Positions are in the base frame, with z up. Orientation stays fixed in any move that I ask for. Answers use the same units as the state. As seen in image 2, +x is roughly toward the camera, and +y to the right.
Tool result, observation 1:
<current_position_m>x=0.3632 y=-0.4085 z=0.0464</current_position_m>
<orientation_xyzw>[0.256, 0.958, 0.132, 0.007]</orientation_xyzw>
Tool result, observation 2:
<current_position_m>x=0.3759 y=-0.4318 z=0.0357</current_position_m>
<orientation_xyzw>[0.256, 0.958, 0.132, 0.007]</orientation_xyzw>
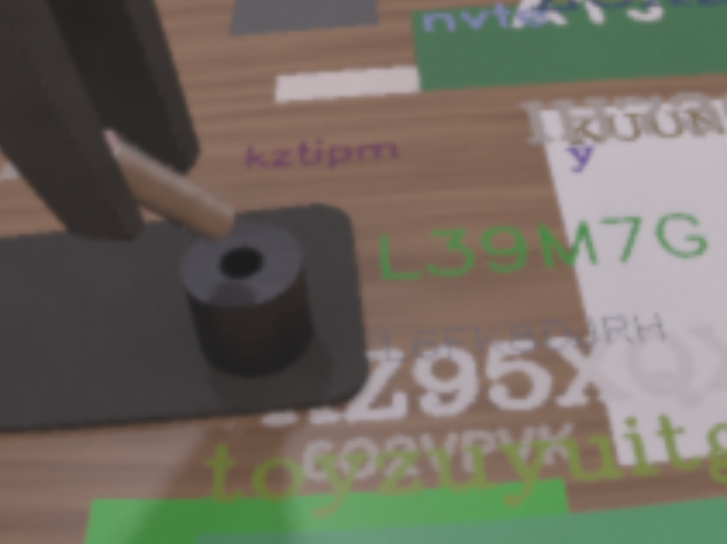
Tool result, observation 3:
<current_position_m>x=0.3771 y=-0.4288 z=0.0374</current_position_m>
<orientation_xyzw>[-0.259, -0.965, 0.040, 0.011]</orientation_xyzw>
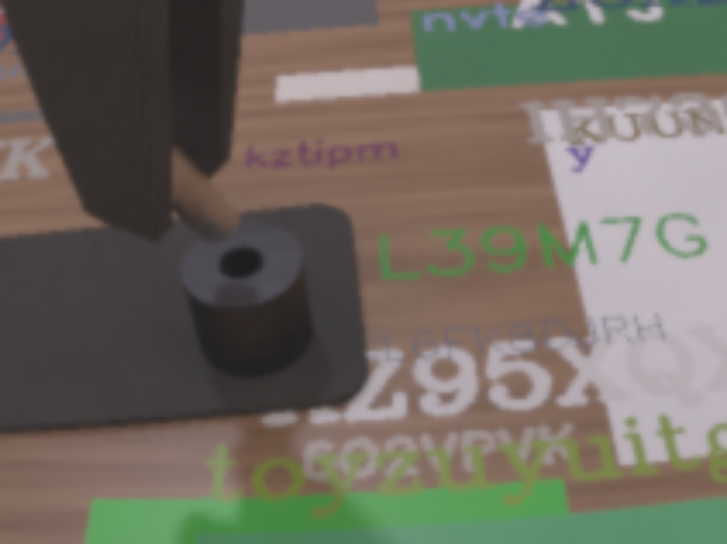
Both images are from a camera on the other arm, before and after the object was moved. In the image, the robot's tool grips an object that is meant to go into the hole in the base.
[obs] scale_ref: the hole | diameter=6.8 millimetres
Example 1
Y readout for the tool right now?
-0.4288
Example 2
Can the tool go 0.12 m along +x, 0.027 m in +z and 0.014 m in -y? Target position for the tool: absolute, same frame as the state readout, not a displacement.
x=0.4971 y=-0.4428 z=0.0644
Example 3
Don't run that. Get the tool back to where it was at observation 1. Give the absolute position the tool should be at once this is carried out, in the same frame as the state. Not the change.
x=0.3632 y=-0.4085 z=0.0464
